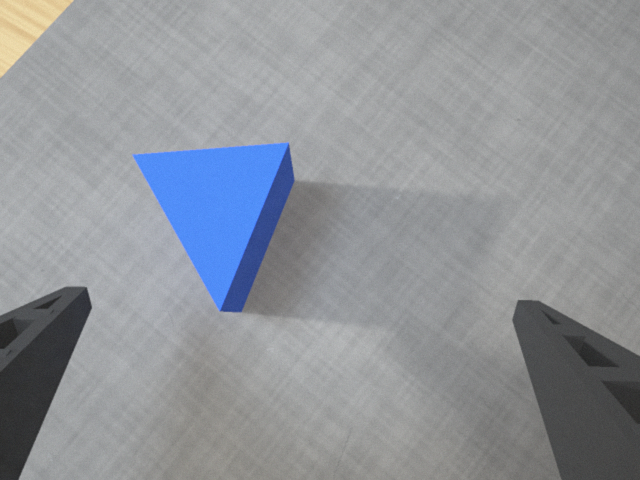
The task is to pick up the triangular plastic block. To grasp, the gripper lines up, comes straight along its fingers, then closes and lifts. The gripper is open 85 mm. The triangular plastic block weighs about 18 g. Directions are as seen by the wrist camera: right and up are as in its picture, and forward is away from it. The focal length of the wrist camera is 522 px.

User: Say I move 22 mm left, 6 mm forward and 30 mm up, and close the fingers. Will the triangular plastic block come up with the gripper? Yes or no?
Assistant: No
